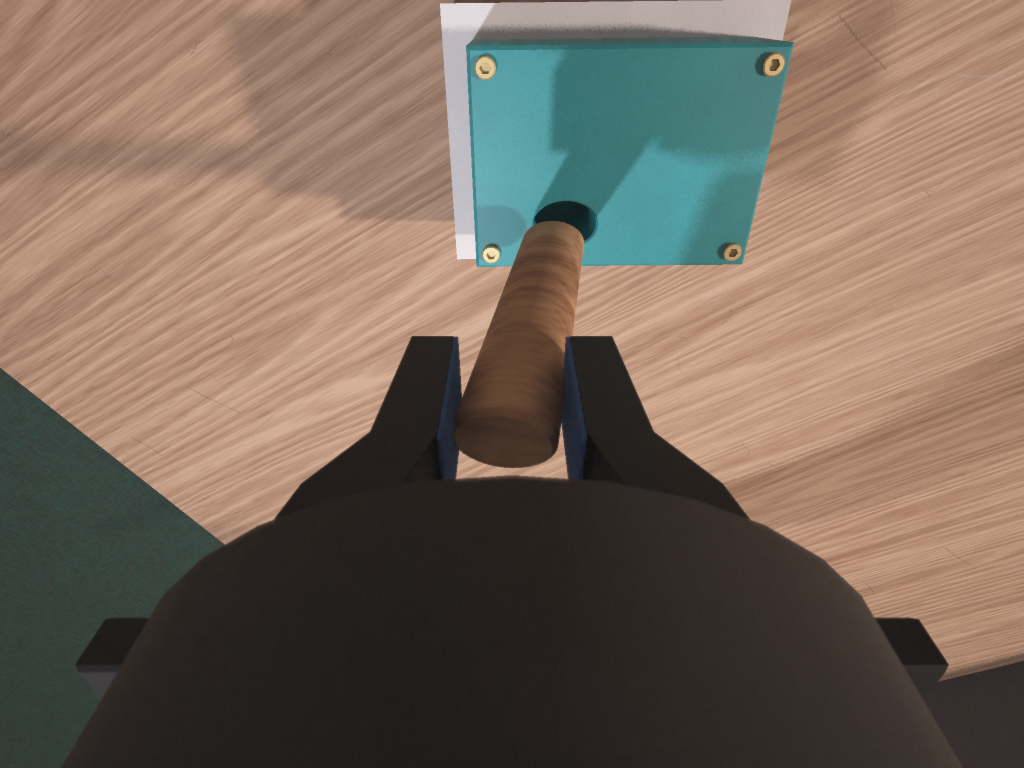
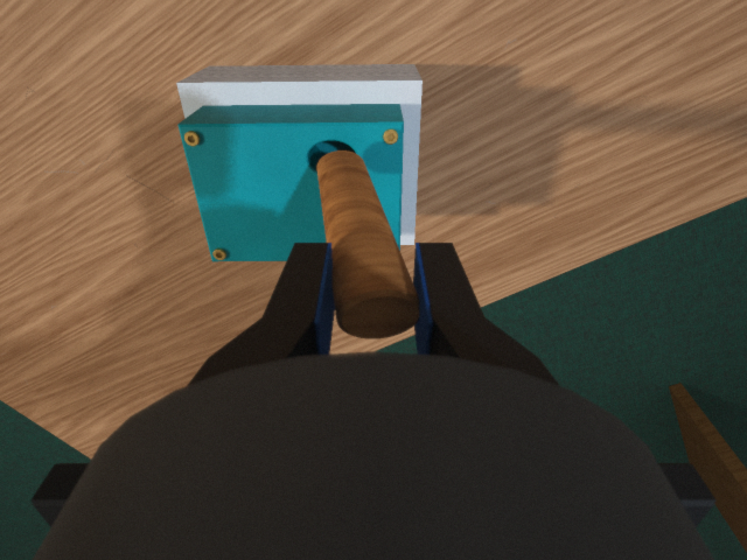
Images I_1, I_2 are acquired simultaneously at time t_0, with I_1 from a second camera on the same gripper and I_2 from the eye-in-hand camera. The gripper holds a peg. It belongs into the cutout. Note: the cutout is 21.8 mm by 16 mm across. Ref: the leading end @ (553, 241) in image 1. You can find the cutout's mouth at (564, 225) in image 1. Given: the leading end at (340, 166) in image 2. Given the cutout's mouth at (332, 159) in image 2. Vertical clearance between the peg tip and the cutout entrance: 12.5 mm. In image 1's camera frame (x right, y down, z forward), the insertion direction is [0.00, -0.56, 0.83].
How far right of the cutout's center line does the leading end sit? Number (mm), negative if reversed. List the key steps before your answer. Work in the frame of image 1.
Leading end at (553, 241), cutout at (564, 225)
Gap along the axis ≈ 12.5 mm
Pushed straight in, it lands at (551, 228)
Its miss has a component of 13.7 px left
Scale that way ≈ 2.95 px/mm
Offset = 13.7 / 2.95 = 4.6 mm
=> -4.6

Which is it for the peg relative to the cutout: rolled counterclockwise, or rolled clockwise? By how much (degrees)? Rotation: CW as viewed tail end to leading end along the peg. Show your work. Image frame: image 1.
Across its leading end, its midline runs from (527, 239) to (580, 242)
Matched to the cutout, that would run from (527, 240) to (580, 242)
So it's rolled about 1° clockwise
=> 1° clockwise

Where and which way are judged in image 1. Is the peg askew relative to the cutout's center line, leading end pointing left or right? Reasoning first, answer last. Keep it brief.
Leading end at (553, 241)
50 mm back along its center line: (535, 311)
If it were straight, that would be at (565, 310)
The difference has a component of 29.3 px left
At about 3.98 px/mm, that's 29.3 / 3.98 = 7.4 mm
Its tail end leans asin(7.4 / 50) = 9° that way, so its leading end points right
=> Right

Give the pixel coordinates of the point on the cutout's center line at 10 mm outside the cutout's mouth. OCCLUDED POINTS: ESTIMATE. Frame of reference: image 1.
(566, 235)

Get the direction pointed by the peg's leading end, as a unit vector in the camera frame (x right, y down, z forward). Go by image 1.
[0.15, -0.56, 0.81]

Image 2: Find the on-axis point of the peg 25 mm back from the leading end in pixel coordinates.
(346, 189)

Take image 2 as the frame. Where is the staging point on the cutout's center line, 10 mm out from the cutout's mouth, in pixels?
(330, 167)

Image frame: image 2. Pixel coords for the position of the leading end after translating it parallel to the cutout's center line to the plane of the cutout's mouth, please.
(342, 156)

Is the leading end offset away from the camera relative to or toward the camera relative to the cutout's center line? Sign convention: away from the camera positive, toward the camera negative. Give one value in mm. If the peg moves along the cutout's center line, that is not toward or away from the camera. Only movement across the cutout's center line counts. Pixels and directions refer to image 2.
-2.2

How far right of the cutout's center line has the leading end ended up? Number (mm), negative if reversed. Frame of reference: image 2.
4.1

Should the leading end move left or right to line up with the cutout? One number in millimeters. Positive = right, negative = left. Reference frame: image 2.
-4.1
